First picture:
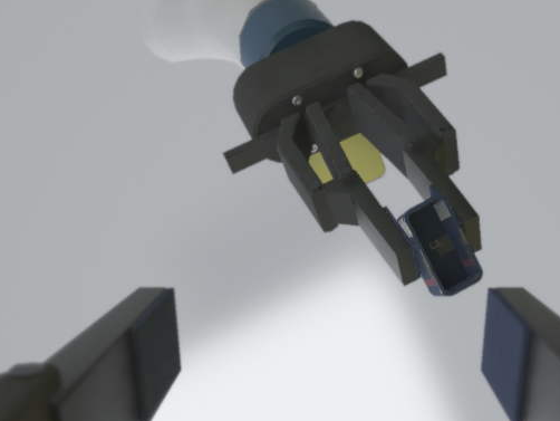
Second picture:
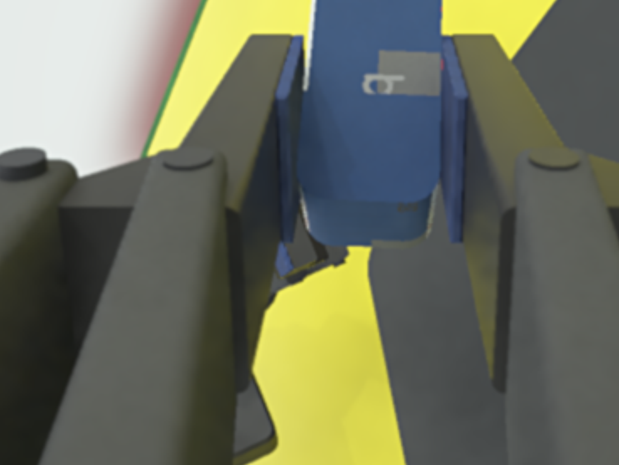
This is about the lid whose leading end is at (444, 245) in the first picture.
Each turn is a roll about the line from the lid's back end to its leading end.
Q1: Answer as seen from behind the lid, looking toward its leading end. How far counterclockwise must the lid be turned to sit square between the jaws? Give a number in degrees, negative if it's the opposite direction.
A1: 3
